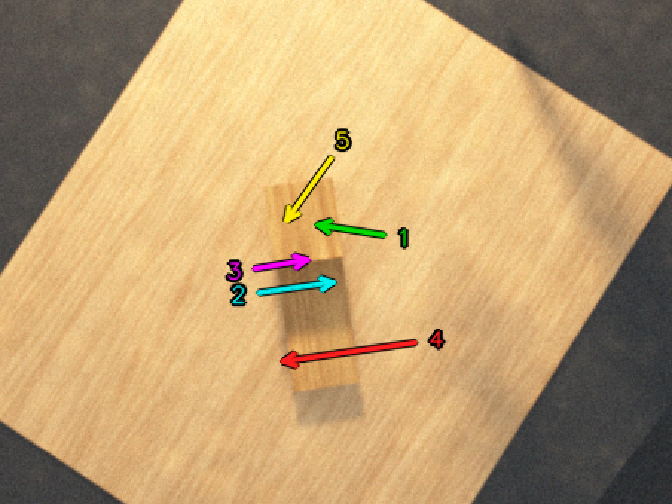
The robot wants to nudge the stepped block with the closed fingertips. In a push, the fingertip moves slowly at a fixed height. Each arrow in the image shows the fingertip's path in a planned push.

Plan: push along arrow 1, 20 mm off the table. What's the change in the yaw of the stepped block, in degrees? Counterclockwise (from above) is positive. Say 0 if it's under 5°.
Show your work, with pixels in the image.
The push goes from (383, 235) to (317, 224).
In the image, it goes mostly left.
The center of mass is at (309, 259).
The push's line passes above the center of mass.
Pushing left, above the center of mass, turns it counterclockwise.
Answer: 12
